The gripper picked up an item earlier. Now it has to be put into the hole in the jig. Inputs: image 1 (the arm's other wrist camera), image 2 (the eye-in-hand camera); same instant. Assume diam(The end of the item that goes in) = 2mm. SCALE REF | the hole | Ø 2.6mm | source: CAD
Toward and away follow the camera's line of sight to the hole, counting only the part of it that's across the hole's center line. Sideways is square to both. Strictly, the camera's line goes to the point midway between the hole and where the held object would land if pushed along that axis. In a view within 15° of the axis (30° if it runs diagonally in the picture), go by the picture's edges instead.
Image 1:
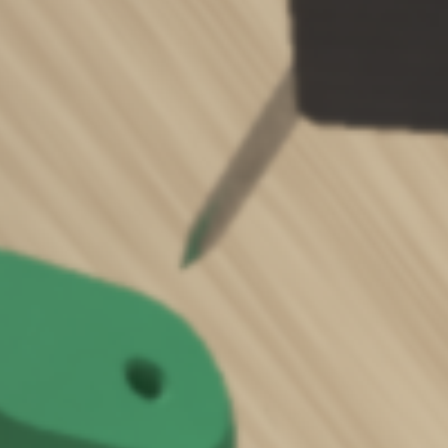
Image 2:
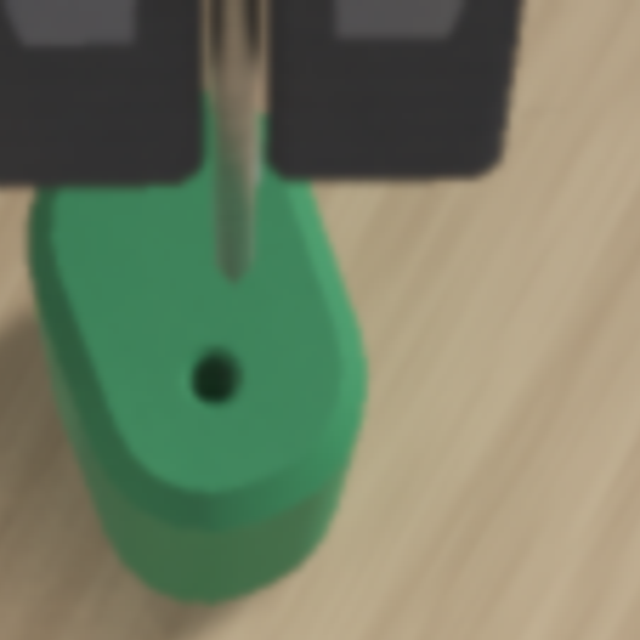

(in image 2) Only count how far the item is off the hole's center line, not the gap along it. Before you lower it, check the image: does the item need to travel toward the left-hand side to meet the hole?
Yes

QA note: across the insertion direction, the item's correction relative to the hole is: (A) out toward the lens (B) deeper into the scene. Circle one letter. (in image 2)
A

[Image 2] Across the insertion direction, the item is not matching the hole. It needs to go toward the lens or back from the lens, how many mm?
Toward the lens, 1.8 mm.

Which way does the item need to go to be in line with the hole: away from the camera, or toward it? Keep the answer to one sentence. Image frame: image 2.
It needs to go toward the camera.

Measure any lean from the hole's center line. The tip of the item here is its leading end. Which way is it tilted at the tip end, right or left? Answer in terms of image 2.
right
